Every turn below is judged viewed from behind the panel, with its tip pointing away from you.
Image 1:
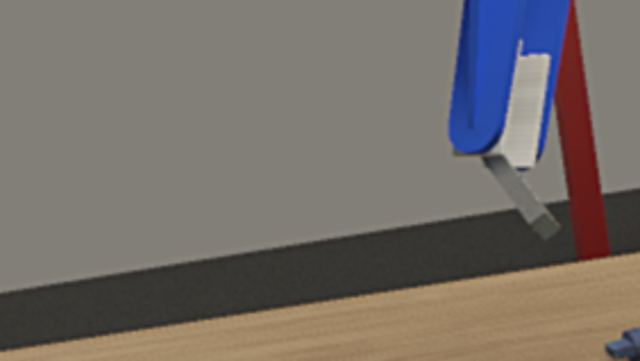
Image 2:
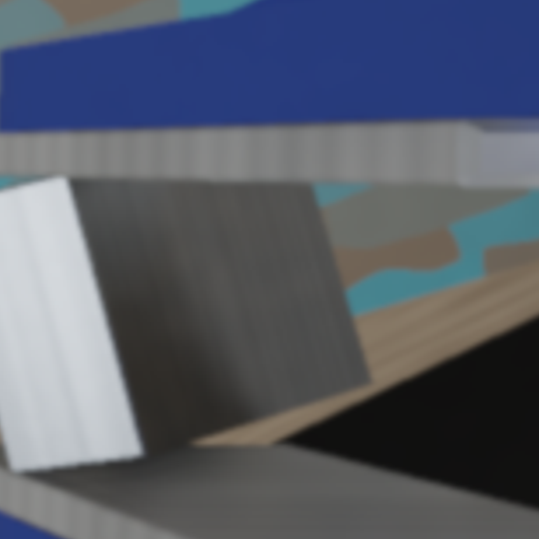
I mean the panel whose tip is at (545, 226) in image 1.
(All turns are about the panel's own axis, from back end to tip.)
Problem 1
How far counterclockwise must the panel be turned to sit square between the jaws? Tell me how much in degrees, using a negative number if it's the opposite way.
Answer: -15
